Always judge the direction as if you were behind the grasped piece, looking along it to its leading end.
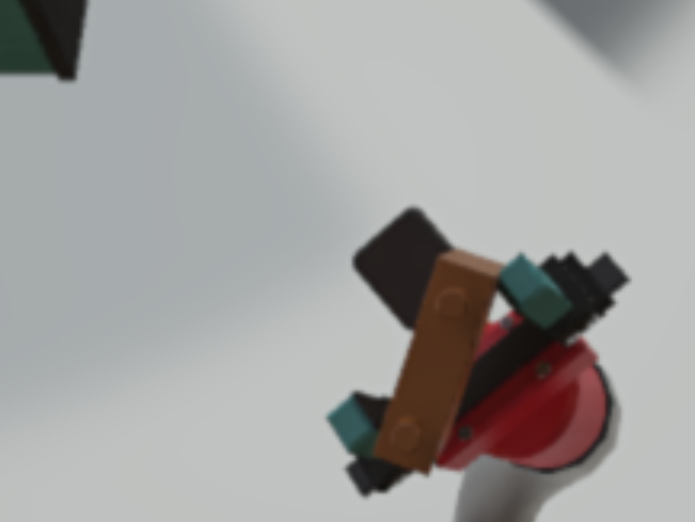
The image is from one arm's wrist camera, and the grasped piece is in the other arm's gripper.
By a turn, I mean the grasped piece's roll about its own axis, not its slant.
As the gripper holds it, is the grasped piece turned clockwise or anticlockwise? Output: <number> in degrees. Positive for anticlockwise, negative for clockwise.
-31
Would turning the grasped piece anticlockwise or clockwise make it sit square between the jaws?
anticlockwise
